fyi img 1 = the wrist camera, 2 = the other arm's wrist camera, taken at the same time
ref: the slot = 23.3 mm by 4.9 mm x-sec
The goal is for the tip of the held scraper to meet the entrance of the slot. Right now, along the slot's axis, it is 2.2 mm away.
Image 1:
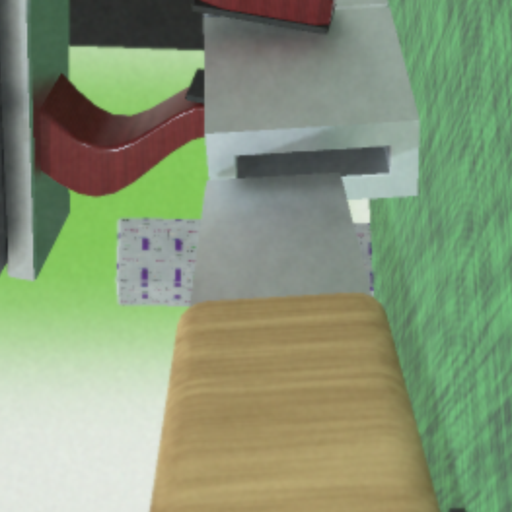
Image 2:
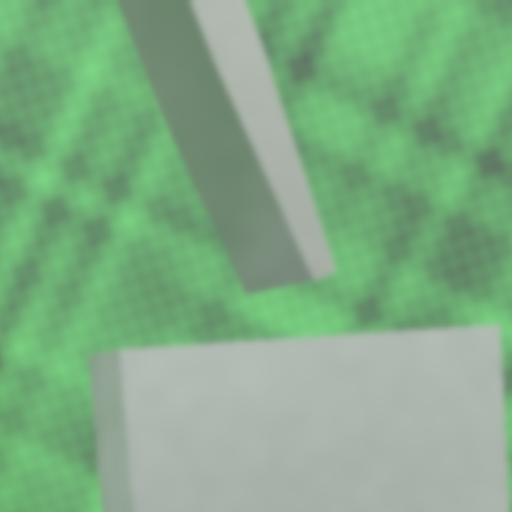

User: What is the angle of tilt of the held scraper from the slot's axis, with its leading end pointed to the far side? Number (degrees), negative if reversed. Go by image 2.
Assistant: 3
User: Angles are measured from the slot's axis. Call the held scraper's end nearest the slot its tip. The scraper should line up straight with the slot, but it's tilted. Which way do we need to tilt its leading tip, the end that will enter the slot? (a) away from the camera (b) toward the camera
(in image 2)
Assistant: b
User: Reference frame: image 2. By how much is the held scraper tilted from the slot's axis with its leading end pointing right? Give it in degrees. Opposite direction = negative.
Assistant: 18
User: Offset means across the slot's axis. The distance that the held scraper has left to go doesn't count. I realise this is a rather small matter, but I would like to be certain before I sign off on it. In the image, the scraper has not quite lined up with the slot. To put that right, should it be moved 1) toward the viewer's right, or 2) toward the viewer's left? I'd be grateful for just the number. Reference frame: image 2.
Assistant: 2
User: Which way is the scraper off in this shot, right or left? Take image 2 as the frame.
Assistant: It's off to the right.
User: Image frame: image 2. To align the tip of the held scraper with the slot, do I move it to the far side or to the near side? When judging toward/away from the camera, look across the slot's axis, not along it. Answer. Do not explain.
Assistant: Far side
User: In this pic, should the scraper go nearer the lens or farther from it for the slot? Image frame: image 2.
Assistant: Farther
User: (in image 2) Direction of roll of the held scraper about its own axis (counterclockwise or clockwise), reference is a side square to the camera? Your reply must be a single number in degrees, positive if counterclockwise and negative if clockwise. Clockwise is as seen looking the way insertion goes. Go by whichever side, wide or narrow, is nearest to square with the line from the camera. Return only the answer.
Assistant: 8
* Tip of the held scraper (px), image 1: (273, 179)
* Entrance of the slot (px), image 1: (313, 165)
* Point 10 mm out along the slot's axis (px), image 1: (318, 203)
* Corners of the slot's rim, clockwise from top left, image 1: (236, 156), (390, 146), (389, 174), (238, 183)
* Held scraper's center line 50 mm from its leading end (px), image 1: (280, 296)
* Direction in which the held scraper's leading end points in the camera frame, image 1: [-0.03, -0.35, 0.94]
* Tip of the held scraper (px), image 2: (285, 284)
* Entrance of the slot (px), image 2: (257, 342)
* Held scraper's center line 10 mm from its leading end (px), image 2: (188, 42)
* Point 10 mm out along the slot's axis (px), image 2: (240, 106)
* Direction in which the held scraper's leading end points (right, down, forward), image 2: [0.37, 0.90, 0.22]
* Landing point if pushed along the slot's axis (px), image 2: (289, 339)
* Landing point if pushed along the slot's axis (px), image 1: (272, 171)
